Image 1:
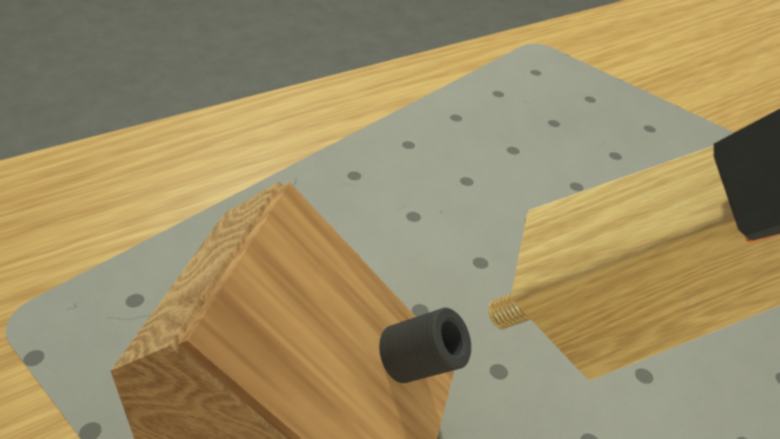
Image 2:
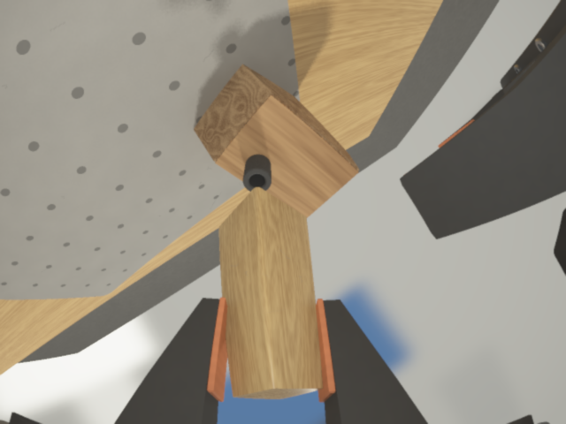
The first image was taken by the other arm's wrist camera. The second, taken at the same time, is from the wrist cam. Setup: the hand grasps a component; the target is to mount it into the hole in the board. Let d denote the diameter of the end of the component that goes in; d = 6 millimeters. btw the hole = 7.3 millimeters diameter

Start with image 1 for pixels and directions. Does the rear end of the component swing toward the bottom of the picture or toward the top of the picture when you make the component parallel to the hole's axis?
Down

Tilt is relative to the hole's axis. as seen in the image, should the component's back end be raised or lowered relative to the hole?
it should be lowered.

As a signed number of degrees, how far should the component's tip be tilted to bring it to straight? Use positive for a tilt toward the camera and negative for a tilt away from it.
+3°

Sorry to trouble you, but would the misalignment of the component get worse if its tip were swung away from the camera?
Yes

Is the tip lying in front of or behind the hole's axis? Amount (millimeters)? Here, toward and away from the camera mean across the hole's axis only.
1.6 mm in front

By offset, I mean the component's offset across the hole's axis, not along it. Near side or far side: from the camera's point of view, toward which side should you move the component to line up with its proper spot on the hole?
Far side
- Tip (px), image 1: [497, 315]
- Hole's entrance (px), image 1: [454, 337]
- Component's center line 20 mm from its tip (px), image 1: [589, 280]
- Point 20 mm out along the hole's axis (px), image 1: [539, 311]
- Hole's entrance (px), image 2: [257, 181]
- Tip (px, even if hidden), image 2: [260, 200]
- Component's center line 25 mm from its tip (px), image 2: [264, 246]
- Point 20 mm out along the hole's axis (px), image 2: [255, 209]
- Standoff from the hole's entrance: 12.1 mm
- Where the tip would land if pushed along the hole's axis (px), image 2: [261, 184]
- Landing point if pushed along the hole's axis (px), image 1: [447, 330]
